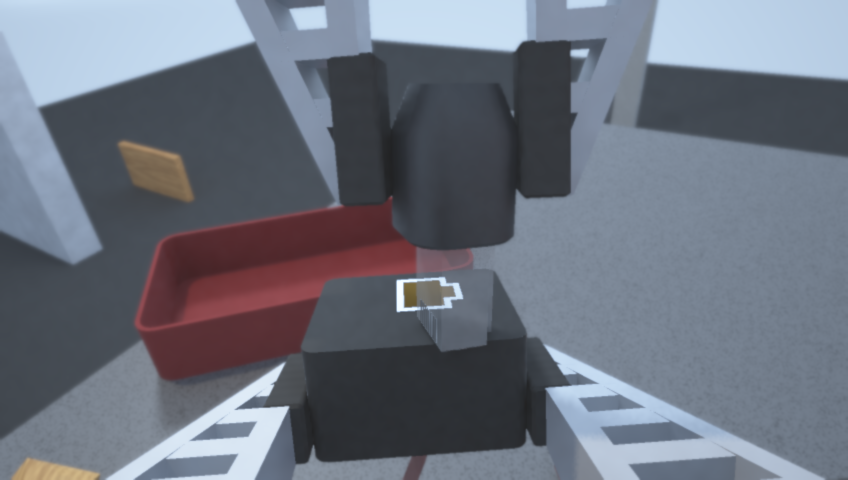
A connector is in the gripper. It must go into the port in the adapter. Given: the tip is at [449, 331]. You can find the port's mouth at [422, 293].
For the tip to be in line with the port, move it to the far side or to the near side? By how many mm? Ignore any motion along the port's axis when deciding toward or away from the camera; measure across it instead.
far side, 15.9 mm
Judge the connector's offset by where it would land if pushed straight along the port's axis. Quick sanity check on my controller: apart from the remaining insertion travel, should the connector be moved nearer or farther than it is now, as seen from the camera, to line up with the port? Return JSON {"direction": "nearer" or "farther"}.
{"direction": "farther"}
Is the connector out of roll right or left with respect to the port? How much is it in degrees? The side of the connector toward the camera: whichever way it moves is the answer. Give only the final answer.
right, 14°
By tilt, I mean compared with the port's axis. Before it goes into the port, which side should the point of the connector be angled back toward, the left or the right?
It should be angled back toward the right.
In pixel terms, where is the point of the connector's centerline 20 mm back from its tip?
[451, 197]
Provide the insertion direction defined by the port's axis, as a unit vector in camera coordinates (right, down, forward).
[0.05, 0.96, 0.27]
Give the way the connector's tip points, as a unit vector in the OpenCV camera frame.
[0.00, 0.96, 0.27]
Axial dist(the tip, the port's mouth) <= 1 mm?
yes
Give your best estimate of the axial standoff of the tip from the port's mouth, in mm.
0.5 mm
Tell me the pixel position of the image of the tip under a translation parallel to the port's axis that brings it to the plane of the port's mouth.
[449, 333]
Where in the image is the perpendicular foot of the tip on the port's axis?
[422, 291]
